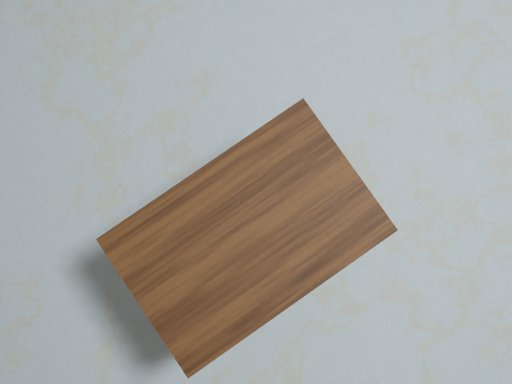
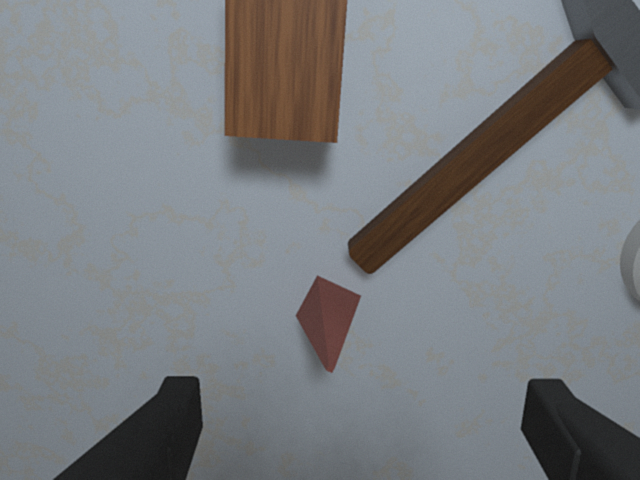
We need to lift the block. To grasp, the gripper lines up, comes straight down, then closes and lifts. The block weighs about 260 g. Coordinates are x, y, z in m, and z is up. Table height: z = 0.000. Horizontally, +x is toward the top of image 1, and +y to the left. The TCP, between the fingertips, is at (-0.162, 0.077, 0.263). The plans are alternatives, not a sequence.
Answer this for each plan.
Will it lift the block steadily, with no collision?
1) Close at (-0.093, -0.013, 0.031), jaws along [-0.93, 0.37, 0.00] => No.
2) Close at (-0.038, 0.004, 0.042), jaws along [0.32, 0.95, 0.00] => No.
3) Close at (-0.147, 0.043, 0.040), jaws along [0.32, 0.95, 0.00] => No.
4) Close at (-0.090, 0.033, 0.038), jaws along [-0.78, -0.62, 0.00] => Yes.
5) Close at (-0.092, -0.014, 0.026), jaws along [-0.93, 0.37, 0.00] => No.
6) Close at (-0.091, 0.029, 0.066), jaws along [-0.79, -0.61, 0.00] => Yes.
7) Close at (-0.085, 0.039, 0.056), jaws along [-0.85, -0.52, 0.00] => No.
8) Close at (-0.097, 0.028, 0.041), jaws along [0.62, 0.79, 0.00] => No.
